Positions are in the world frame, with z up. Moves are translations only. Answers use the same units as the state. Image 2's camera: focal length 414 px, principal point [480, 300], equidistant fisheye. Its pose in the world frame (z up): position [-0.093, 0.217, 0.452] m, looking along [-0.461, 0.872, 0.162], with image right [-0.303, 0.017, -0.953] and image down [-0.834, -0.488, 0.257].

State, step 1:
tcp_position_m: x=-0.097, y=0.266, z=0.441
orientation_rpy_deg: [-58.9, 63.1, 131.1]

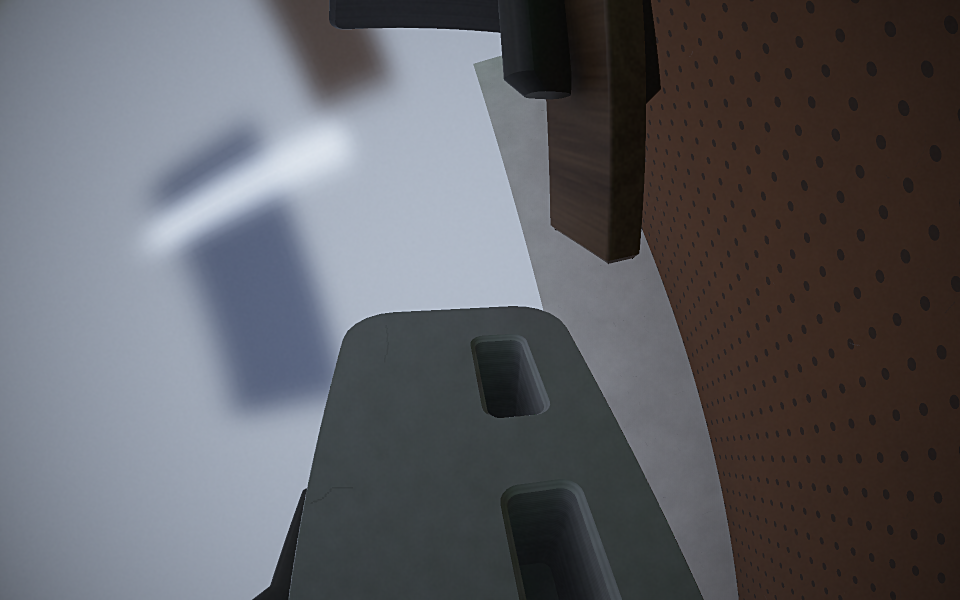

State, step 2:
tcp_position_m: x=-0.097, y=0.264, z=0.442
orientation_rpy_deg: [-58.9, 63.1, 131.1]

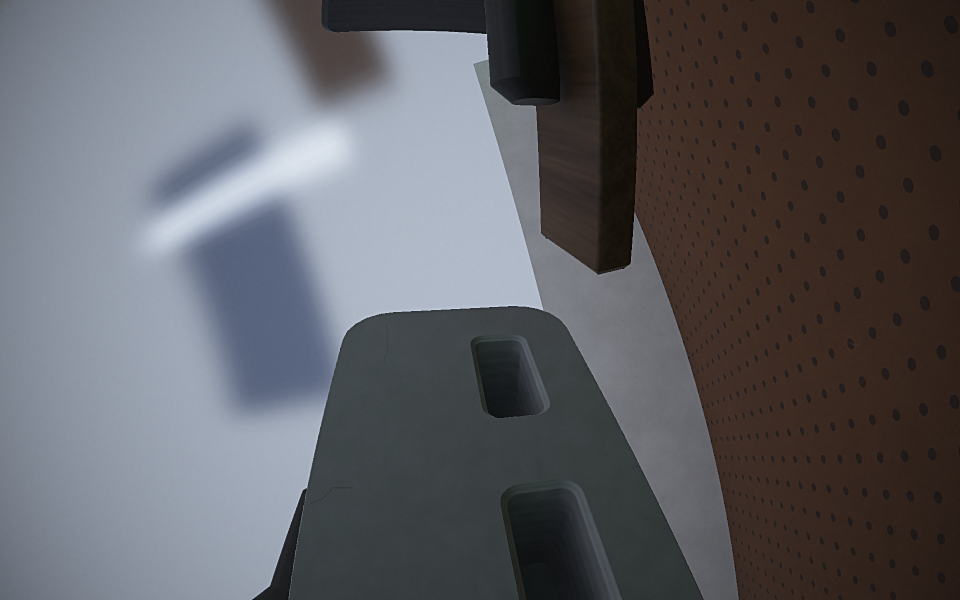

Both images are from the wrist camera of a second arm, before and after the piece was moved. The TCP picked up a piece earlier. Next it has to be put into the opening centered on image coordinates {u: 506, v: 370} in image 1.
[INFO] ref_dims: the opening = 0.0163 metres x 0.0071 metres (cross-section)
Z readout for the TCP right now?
0.442 m
